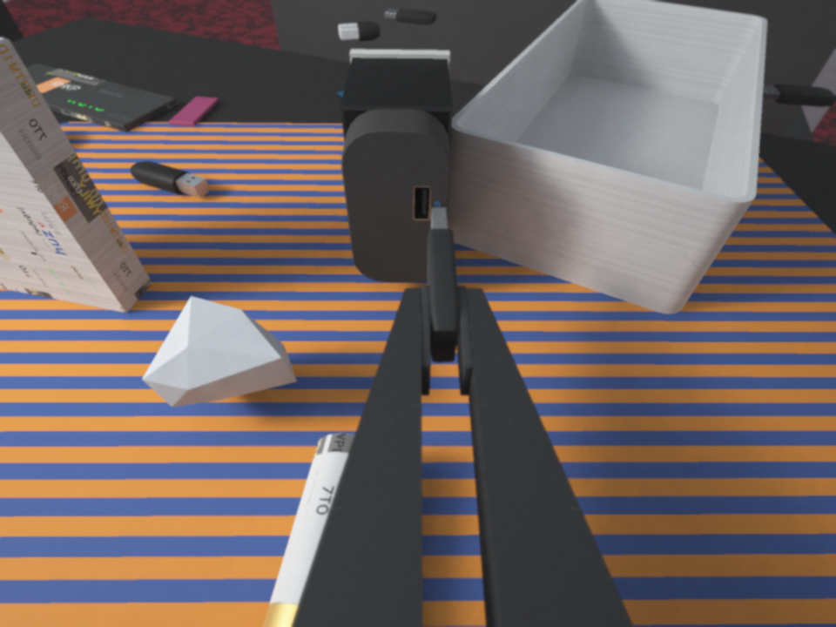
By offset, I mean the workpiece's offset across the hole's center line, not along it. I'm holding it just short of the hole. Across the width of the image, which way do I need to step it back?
To the left.

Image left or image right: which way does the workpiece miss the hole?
Image right

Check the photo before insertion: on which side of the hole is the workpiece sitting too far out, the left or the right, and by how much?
The right, 5.0 mm

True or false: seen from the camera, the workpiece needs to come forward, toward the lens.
False

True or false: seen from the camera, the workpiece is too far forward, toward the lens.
True

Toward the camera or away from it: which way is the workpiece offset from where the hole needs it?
Toward

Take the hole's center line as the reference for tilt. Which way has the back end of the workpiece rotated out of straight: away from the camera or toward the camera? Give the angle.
Away from the camera, 5°

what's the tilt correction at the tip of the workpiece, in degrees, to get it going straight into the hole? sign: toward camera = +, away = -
-5°

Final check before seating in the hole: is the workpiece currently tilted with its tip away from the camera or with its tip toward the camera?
It is tilted with its tip 5° toward the camera.
